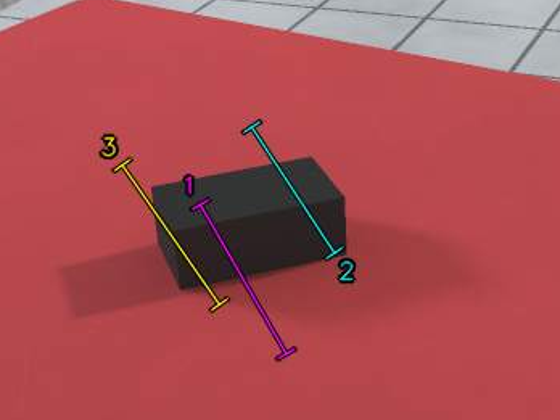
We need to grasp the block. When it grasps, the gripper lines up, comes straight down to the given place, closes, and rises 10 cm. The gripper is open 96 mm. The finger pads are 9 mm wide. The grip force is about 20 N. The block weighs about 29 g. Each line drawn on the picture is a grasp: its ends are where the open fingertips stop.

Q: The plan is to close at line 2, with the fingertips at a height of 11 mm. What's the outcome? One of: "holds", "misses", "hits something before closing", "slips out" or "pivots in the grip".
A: holds
